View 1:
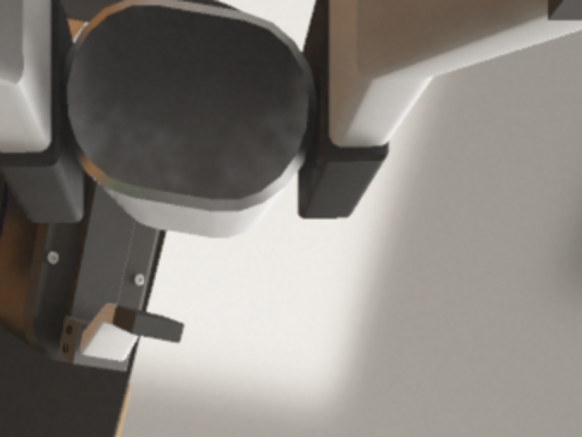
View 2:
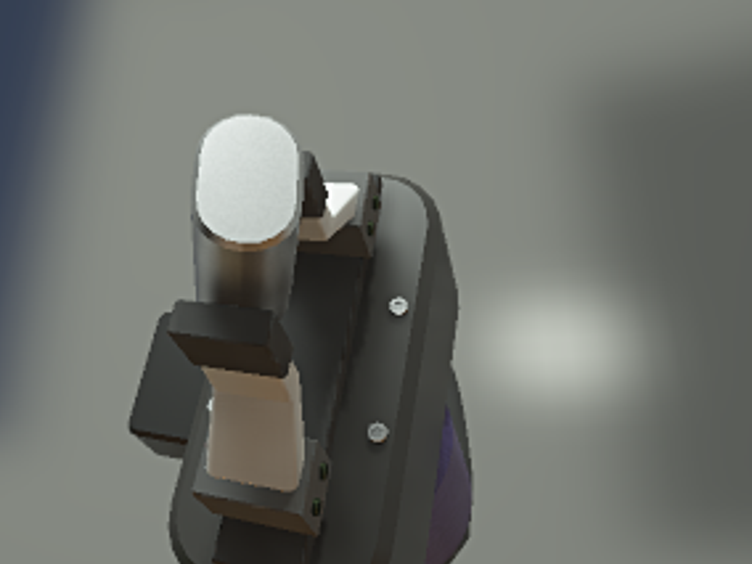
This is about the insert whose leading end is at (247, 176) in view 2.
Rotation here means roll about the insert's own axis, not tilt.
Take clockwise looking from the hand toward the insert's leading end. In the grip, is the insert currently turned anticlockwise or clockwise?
Clockwise

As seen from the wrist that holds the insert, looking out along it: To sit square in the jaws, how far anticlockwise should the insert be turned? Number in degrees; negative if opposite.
10.0

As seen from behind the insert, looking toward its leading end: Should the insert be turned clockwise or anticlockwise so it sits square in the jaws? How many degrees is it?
Anticlockwise, 10.0°

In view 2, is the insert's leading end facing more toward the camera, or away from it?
Toward
